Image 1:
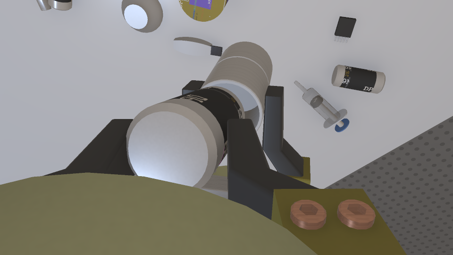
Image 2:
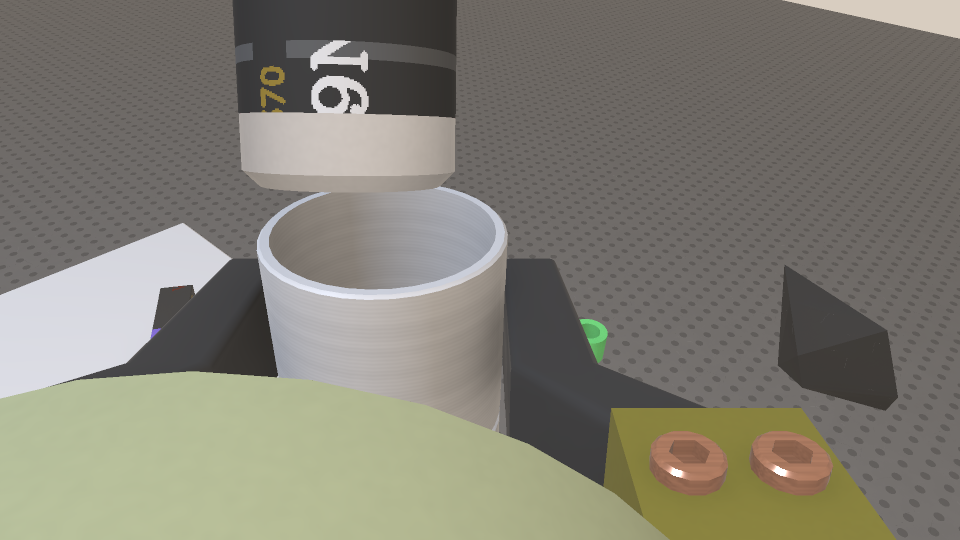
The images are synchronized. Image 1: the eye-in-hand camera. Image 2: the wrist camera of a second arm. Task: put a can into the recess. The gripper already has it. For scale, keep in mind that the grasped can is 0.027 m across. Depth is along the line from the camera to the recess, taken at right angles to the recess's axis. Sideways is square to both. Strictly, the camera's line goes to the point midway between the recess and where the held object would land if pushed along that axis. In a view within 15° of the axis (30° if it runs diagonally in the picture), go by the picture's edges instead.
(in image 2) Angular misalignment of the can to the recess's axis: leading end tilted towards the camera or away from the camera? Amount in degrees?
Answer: towards, 19 degrees
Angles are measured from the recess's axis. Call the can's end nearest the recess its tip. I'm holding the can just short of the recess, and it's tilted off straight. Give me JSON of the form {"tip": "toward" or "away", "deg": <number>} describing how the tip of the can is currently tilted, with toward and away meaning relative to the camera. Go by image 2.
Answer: {"tip": "toward", "deg": 19}
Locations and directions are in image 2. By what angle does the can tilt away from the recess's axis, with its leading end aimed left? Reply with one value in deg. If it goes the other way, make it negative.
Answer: 3
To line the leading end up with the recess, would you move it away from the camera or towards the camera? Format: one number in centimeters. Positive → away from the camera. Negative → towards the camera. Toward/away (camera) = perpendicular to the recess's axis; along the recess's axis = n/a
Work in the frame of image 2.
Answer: -0.2
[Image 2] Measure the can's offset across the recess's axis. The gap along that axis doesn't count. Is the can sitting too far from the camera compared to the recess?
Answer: Yes
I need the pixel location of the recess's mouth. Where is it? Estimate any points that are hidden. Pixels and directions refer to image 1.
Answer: [227, 113]
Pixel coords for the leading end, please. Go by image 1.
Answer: [215, 115]
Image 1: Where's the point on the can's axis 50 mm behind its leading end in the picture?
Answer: [177, 145]
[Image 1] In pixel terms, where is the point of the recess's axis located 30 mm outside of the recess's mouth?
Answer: [212, 150]
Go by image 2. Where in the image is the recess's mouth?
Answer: [384, 229]
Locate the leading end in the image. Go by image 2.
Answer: [351, 185]
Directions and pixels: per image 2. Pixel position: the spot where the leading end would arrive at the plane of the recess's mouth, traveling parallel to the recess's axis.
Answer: [354, 224]
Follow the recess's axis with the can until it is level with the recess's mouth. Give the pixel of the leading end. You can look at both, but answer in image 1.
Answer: [218, 109]
